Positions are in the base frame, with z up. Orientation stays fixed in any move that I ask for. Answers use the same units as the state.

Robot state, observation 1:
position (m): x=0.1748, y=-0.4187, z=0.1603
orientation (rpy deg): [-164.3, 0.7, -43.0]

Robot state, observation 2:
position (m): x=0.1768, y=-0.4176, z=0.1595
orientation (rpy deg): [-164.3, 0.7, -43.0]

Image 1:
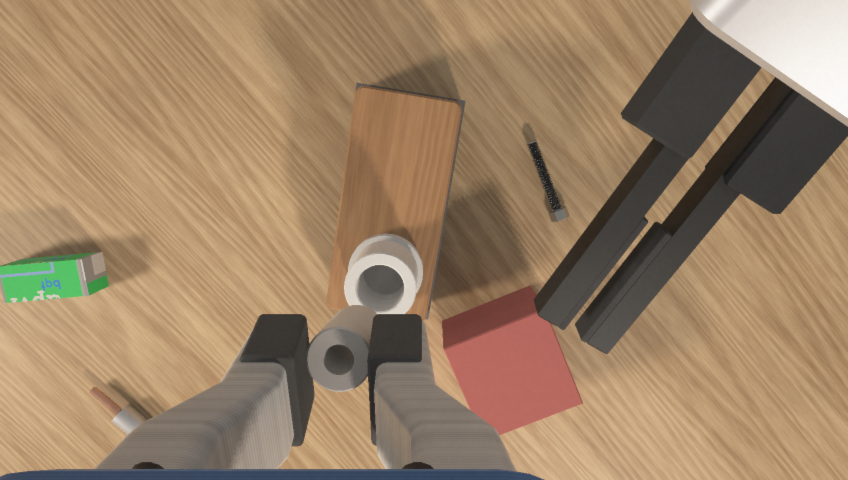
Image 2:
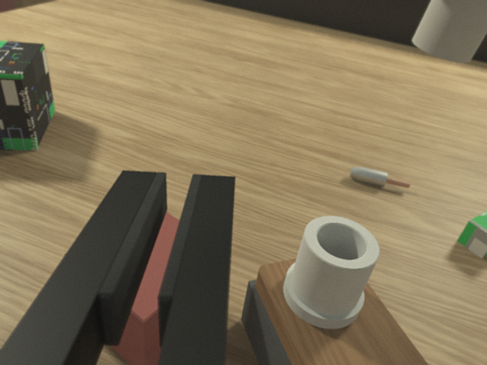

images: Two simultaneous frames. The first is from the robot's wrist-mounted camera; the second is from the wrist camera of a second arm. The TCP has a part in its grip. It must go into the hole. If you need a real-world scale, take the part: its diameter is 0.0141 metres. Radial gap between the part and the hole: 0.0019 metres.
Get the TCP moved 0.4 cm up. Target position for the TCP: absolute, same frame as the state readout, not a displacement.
x=0.1768, y=-0.4176, z=0.1635
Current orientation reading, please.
[-164.3, 0.7, -43.0]
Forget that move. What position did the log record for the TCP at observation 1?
x=0.1748, y=-0.4187, z=0.1603
